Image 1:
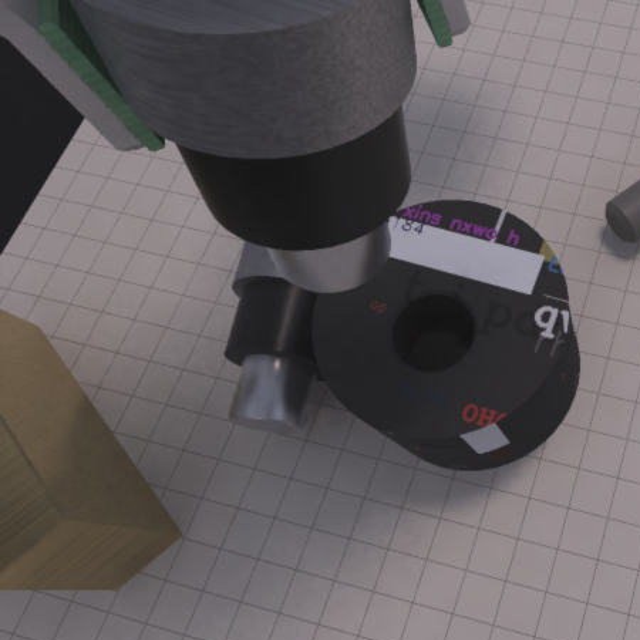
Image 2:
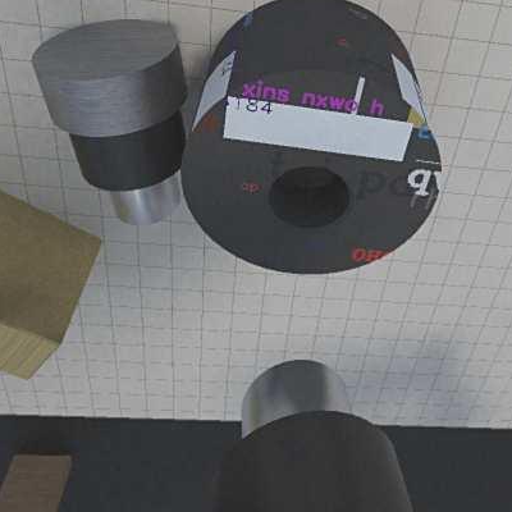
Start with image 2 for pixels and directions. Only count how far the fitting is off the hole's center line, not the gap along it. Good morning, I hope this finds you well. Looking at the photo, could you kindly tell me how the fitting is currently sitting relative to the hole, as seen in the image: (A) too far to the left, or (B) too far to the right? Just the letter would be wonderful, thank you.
A
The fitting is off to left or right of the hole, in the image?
Left
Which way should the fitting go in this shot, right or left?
It should go right.
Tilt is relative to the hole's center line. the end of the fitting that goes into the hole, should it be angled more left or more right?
right
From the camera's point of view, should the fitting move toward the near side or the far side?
Toward the near side.
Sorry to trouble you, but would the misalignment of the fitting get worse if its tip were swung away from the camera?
Yes
